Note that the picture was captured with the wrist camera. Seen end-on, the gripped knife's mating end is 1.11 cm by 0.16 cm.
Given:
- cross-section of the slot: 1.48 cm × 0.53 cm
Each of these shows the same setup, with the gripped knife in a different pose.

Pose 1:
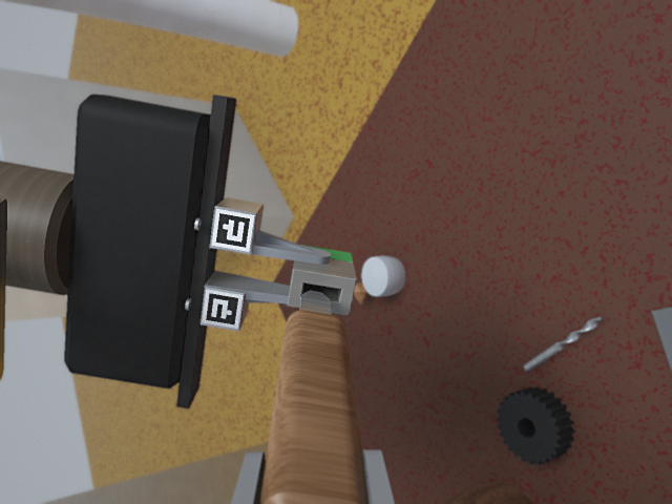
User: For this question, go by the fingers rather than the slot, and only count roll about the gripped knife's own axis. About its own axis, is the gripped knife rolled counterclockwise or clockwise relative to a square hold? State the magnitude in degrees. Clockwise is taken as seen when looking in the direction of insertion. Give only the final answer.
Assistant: clockwise, 12°

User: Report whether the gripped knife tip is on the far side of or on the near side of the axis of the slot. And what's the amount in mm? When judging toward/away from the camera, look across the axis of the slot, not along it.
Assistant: near side, 0.4 mm

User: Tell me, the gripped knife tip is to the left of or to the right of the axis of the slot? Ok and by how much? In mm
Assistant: left, 2.4 mm

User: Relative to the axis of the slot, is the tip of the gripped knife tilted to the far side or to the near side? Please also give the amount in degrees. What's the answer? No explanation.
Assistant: 0°
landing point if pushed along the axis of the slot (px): (315, 292)

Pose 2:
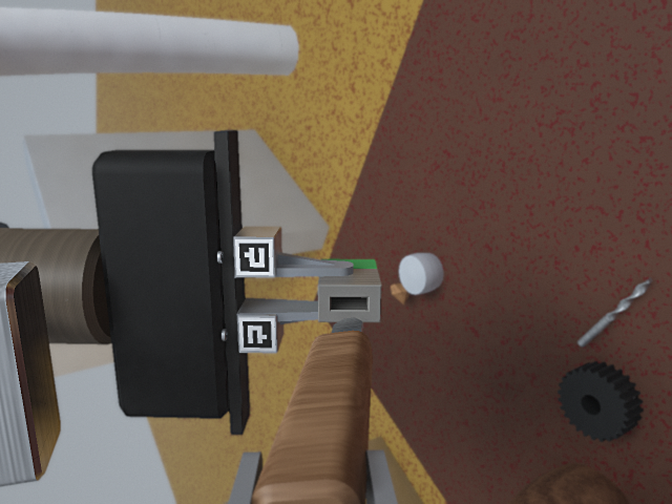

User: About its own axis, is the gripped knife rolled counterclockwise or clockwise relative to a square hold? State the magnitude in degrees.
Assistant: counterclockwise, 8°

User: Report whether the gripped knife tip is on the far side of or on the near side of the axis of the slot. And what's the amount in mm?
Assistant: far side, 5.5 mm

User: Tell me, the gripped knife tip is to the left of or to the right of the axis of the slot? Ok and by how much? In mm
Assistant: left, 0.4 mm

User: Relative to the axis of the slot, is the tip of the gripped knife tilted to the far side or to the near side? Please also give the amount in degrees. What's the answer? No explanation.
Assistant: far side, 6°
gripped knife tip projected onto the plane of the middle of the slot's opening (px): (349, 317)

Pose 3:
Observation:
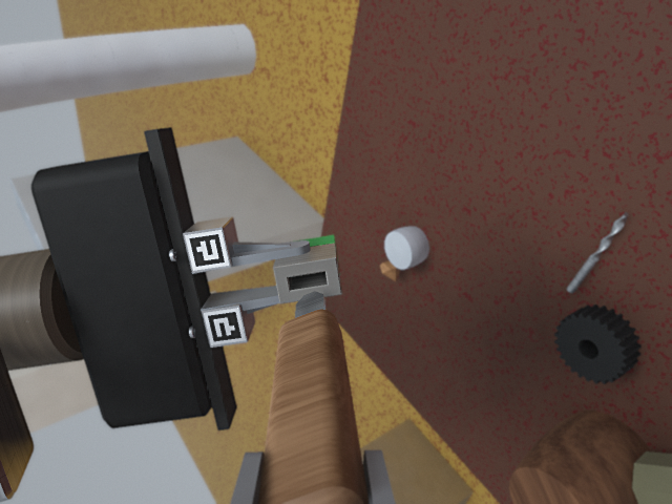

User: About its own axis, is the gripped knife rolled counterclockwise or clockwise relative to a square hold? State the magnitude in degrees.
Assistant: counterclockwise, 21°

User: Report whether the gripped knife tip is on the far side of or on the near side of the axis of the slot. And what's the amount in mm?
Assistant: far side, 4.4 mm

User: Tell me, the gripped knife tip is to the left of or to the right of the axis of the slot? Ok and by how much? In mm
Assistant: right, 1.2 mm

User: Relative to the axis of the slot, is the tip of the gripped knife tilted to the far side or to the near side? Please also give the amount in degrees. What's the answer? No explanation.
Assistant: 0°
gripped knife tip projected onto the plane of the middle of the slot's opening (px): (310, 292)

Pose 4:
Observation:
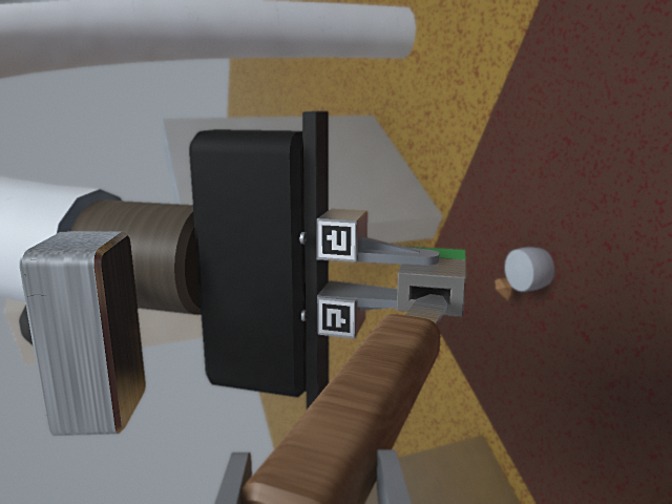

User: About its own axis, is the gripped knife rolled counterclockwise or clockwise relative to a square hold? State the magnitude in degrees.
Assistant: 0°

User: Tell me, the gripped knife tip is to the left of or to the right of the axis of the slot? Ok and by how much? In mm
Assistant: right, 2.4 mm

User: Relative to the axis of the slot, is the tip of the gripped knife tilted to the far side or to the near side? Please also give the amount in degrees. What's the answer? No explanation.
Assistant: near side, 1°
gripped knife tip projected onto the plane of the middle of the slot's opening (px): (436, 295)

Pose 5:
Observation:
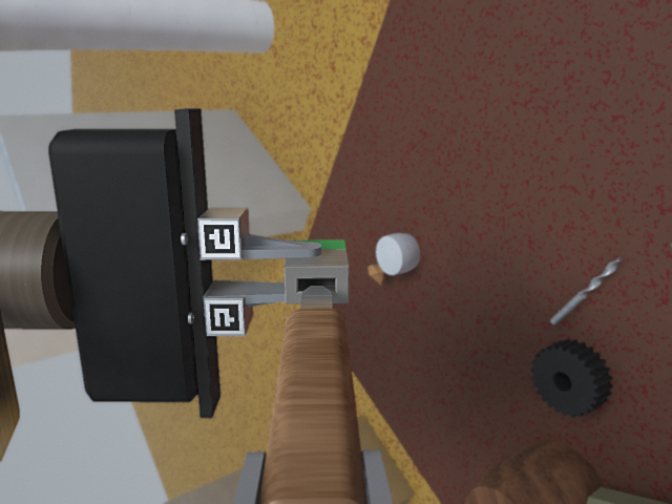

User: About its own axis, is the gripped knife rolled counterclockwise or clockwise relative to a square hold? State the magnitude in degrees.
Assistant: 0°

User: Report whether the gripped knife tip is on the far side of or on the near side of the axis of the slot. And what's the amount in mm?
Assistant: 0.0 mm

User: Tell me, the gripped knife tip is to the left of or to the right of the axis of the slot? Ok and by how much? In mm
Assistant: 0.0 mm

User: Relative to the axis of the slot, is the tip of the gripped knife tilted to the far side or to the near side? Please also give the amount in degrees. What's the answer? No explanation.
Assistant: 0°
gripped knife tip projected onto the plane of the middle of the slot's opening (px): (316, 285)

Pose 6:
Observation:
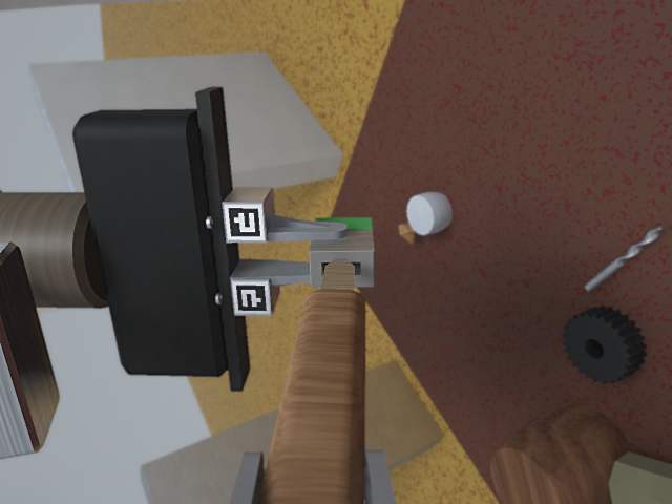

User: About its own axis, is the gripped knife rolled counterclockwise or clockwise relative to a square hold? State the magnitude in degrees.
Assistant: 0°

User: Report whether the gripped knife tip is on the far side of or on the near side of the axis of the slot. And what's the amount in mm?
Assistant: near side, 5.1 mm

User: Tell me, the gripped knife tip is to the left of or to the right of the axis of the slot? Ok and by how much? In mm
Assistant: left, 0.5 mm

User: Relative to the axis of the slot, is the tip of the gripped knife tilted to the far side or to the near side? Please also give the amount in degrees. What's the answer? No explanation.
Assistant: 0°
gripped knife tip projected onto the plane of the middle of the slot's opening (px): (341, 257)

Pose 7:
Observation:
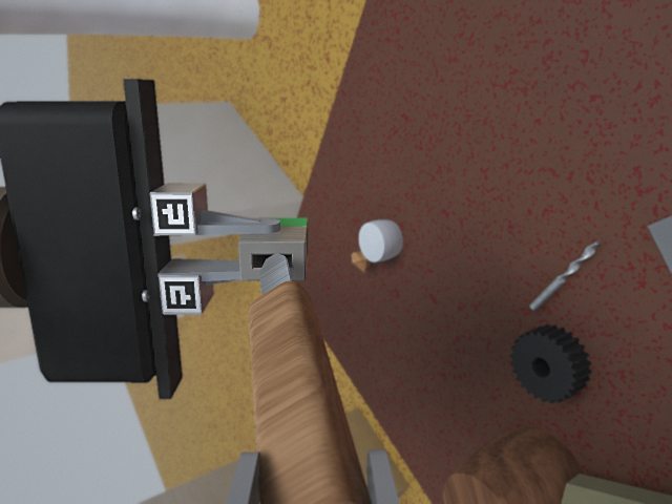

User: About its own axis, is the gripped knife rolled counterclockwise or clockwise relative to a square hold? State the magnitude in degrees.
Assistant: counterclockwise, 31°

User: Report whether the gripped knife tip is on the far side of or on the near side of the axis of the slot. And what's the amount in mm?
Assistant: near side, 2.2 mm

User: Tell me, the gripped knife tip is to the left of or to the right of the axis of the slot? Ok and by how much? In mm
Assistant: left, 0.7 mm

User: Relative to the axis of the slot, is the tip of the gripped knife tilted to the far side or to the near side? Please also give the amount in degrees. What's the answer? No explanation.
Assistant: near side, 4°
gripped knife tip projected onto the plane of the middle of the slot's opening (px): (271, 255)

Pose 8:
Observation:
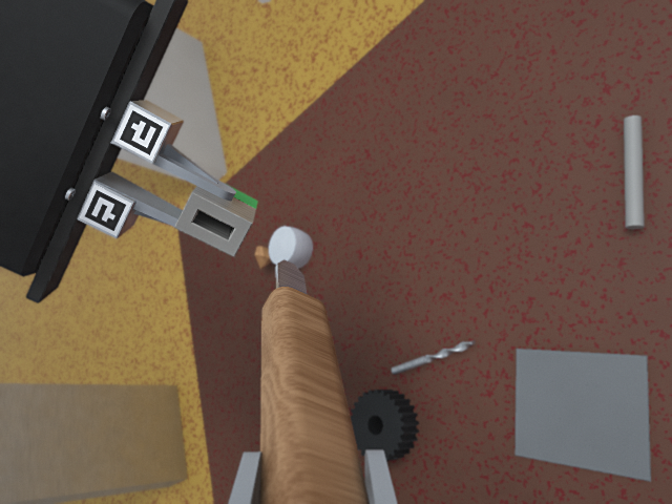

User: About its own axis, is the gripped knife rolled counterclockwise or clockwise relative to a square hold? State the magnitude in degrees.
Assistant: clockwise, 29°

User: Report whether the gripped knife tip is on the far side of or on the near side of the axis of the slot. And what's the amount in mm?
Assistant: far side, 6.9 mm

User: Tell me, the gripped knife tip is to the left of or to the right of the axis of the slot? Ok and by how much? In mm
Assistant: right, 30.7 mm

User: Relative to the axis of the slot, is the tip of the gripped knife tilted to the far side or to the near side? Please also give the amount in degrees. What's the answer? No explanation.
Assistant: near side, 3°
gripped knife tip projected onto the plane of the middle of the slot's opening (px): (288, 258)
